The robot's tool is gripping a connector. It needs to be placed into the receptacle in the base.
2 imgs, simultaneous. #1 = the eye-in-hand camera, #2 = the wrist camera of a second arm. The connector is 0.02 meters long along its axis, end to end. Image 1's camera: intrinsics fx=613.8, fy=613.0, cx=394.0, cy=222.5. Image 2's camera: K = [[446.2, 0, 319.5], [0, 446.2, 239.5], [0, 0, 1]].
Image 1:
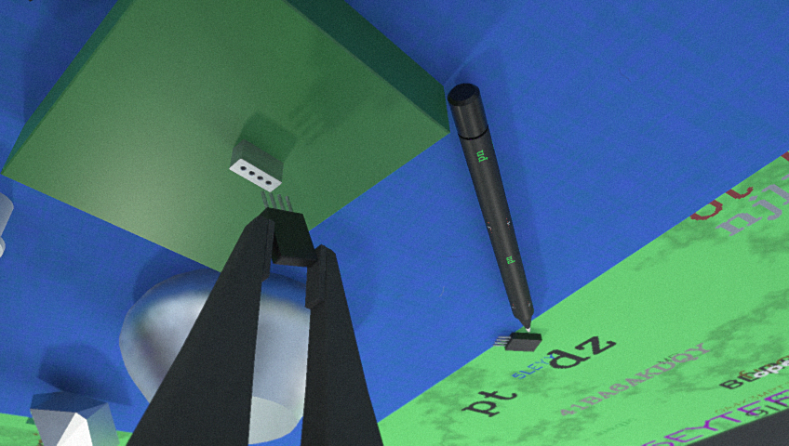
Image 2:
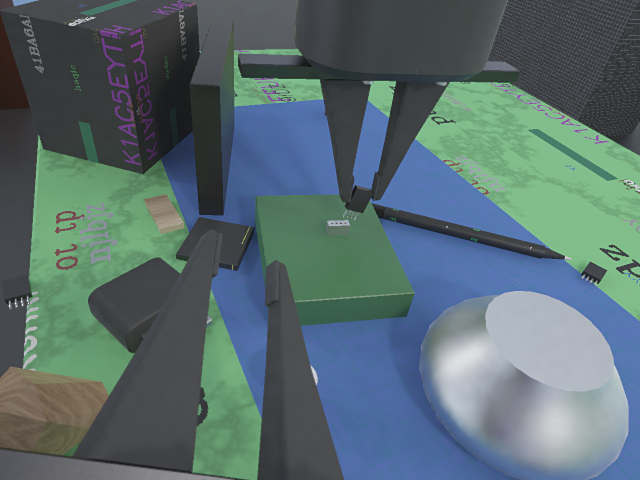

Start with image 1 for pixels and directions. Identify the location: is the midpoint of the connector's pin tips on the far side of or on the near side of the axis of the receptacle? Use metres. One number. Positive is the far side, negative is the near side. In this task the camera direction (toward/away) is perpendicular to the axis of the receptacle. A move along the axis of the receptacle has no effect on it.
0.0029

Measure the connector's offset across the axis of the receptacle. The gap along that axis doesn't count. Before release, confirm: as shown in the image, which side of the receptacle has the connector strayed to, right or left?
Right

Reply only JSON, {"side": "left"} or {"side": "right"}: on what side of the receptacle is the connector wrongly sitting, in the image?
{"side": "right"}

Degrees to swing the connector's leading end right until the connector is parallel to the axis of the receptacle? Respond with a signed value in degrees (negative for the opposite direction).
19

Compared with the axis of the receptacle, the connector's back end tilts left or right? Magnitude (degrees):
19° right

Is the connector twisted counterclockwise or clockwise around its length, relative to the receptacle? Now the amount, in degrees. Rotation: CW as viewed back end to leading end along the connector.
3° counterclockwise

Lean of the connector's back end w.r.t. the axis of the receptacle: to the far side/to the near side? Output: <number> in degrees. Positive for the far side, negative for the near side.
5

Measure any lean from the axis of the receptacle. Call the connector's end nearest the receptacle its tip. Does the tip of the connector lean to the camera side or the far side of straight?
It leans to the camera side, by 5°.
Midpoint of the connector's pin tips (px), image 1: (274, 194)
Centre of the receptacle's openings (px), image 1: (255, 175)
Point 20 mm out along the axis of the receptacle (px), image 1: (247, 239)
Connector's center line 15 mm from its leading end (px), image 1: (290, 244)
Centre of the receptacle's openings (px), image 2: (338, 223)
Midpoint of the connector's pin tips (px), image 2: (349, 218)
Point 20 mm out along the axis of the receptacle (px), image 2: (343, 194)
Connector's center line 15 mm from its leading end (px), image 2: (360, 196)
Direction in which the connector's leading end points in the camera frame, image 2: [-0.40, 0.80, 0.45]
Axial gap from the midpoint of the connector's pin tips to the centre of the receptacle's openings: 0.0029 m
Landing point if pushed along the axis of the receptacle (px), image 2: (348, 222)
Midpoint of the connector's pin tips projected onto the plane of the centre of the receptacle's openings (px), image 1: (275, 186)
